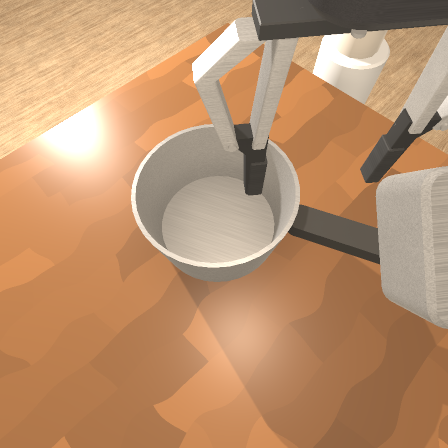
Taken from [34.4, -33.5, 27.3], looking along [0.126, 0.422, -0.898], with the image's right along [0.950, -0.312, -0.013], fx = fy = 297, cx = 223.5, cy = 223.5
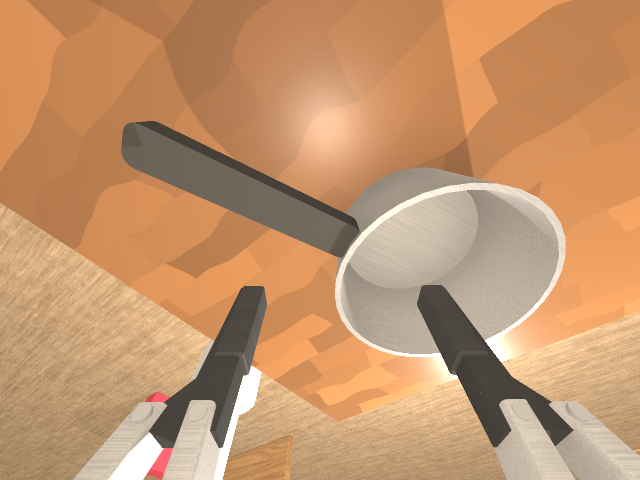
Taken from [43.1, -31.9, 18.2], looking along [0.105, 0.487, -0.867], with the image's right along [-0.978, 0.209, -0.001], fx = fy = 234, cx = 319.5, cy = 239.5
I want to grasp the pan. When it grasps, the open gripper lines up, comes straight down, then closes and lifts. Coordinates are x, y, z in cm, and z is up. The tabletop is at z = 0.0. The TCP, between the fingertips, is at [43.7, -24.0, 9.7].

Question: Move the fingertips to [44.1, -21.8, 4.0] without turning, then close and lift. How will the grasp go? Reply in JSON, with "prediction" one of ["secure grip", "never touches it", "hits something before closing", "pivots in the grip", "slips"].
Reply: {"prediction": "secure grip"}

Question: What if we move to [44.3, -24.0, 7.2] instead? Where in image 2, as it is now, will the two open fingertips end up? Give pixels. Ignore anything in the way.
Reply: [265, 266] and [392, 266]

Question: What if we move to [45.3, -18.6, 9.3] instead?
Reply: [271, 358] and [390, 358]

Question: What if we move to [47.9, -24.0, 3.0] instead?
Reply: [230, 241] and [328, 240]

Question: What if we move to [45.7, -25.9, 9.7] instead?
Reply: [210, 271] and [373, 270]
